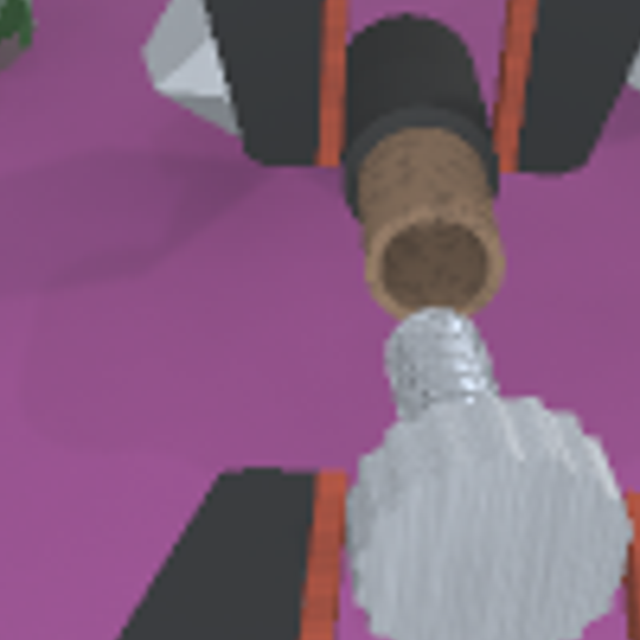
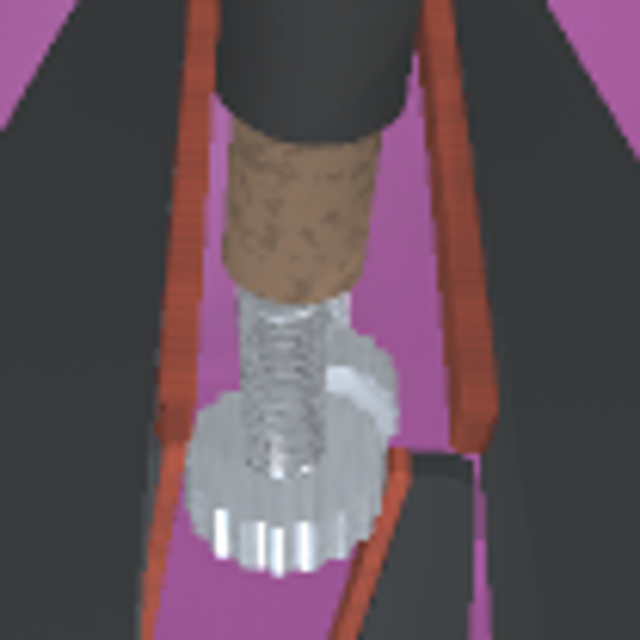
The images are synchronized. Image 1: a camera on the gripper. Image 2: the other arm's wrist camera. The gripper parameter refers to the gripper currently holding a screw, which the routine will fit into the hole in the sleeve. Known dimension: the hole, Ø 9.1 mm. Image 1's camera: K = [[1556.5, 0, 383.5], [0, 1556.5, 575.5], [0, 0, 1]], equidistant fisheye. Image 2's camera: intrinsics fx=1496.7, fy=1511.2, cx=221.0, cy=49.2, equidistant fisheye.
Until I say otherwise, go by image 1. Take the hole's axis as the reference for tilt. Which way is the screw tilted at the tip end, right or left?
Left

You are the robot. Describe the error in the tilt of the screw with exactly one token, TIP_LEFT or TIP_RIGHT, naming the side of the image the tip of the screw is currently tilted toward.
TIP_LEFT

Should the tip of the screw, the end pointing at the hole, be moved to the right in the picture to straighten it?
Yes

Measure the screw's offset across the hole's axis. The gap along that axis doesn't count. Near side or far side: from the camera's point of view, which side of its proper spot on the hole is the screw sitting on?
Far side

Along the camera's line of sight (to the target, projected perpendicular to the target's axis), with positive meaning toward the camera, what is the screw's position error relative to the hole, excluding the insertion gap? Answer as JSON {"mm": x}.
{"mm": -3.7}

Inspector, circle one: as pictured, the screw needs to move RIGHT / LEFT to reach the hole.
Right
